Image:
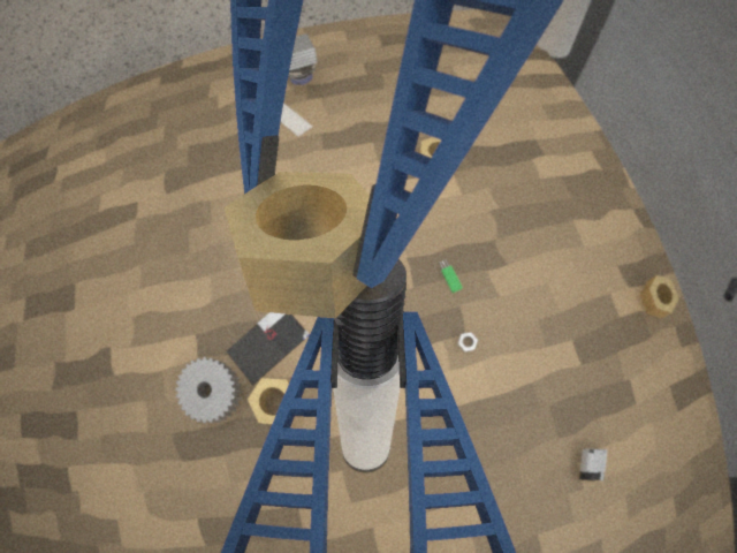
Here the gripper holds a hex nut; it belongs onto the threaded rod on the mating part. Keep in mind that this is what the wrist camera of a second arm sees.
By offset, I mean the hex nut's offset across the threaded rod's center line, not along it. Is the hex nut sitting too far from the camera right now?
Yes
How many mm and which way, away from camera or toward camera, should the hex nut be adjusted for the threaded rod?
3 mm toward the camera.
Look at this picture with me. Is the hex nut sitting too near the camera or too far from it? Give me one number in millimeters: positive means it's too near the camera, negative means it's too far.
-3 mm
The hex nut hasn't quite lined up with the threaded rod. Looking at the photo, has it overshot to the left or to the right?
It has overshot to the left.
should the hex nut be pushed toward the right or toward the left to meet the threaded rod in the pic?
toward the right
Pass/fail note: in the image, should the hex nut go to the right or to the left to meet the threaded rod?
To the right
